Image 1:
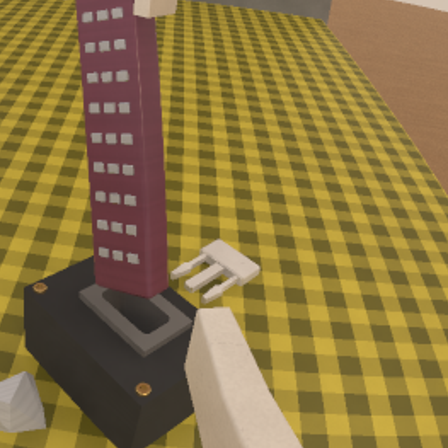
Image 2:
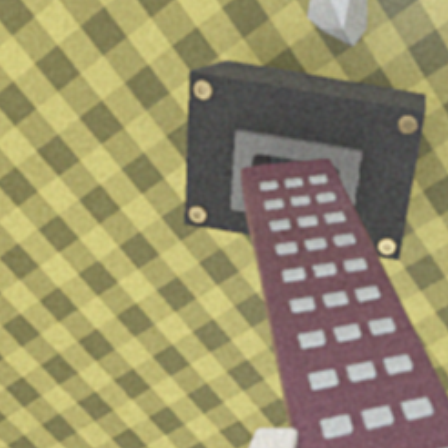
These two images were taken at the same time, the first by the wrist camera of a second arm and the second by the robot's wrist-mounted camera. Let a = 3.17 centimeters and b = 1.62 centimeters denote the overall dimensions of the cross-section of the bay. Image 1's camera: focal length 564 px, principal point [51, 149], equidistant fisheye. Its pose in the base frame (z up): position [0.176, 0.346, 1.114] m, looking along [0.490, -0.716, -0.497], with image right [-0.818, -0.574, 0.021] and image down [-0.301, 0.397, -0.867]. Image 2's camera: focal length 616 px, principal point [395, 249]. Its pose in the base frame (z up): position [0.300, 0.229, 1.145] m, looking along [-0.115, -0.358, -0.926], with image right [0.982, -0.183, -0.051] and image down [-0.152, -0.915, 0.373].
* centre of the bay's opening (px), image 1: [135, 306]
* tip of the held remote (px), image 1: [131, 288]
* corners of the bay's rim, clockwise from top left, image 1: [99, 294], [125, 280], [172, 319], [145, 335]
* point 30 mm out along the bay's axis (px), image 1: [143, 255]
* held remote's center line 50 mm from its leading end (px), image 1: [125, 172]
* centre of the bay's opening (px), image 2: [294, 181]
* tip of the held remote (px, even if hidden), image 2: [287, 180]
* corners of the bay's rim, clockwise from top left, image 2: [252, 152], [341, 167], [335, 210], [249, 195]
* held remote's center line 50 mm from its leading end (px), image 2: [315, 262]
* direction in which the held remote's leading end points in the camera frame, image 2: [-0.29, -0.53, 0.80]
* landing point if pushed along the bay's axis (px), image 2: [295, 170]
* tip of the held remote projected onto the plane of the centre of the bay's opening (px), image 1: [127, 310]
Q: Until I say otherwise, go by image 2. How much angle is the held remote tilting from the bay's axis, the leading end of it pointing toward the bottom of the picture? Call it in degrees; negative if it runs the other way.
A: -11
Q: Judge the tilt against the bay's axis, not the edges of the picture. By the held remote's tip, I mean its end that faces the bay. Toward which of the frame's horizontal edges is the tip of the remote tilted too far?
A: Toward the top edge
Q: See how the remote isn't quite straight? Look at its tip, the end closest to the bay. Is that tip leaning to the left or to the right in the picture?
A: Left
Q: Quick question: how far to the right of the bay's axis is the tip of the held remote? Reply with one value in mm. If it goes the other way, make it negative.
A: 0.8
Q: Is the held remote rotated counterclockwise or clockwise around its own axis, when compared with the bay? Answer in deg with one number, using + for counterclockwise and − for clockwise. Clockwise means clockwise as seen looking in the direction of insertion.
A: 10
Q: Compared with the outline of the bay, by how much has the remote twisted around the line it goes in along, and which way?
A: Anticlockwise, 10°.
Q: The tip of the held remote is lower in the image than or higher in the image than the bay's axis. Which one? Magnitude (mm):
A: higher, 4.3 mm
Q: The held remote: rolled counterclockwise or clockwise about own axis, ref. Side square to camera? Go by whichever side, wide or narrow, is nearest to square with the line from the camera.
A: clockwise
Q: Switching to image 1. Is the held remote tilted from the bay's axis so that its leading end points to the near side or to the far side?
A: near side
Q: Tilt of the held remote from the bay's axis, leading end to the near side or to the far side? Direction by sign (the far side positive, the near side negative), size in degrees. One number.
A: -20
